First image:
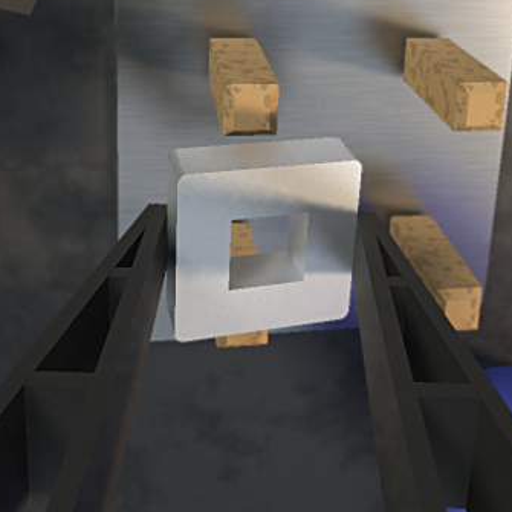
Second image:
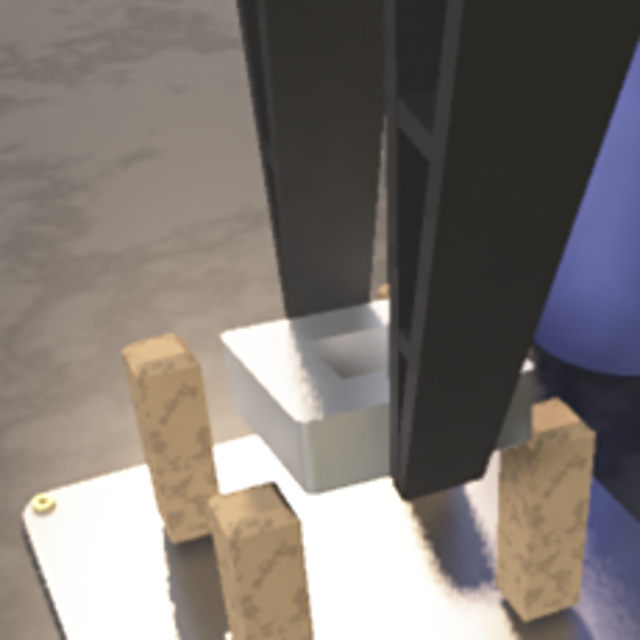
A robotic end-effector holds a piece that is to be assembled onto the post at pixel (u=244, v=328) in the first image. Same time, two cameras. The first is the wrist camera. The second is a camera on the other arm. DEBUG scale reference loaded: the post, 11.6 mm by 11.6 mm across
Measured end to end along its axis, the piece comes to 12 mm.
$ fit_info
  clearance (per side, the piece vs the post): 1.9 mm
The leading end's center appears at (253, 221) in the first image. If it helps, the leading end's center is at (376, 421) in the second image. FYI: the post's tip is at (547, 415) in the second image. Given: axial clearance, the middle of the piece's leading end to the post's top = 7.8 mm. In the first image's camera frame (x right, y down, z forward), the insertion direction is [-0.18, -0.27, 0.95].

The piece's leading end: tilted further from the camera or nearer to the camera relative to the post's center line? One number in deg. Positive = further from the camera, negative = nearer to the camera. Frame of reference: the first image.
-4
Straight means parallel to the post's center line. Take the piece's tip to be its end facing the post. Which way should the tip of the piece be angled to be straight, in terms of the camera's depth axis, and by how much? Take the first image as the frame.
Away from the camera, 4°
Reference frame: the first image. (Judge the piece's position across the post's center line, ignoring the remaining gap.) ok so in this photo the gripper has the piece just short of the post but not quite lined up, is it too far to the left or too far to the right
too far to the right
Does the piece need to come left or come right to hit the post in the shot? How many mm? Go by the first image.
Left, 7 mm
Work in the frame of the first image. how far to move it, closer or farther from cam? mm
farther, 30 mm
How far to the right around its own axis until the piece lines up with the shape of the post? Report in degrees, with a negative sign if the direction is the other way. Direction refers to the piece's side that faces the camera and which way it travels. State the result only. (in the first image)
0
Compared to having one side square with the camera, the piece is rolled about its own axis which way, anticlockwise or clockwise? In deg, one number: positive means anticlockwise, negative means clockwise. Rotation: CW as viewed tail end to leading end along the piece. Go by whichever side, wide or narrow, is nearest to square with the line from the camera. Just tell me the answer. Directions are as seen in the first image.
-26
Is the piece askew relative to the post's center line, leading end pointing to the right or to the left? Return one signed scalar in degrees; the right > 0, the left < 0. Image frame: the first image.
-6
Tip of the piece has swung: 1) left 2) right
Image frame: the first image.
1
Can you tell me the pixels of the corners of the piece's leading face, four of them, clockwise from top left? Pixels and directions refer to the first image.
(167, 148), (341, 136), (329, 286), (165, 307)
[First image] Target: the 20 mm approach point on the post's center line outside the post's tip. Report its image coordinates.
(255, 386)
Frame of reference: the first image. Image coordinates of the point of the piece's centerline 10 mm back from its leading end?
(266, 246)
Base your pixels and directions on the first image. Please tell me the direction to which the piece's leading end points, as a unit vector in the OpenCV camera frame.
[-0.30, -0.30, 0.90]
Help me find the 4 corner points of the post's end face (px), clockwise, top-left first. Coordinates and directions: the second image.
(516, 409), (556, 398), (579, 420), (539, 432)
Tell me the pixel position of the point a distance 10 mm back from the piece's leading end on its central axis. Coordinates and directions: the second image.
(372, 360)
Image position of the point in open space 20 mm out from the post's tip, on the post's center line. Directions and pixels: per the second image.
(554, 304)
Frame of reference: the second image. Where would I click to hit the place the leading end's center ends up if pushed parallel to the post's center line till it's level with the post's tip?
(378, 463)
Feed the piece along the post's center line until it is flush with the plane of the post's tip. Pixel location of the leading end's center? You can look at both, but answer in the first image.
(249, 205)
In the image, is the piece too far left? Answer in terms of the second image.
Yes
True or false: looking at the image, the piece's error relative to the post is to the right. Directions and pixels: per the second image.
False
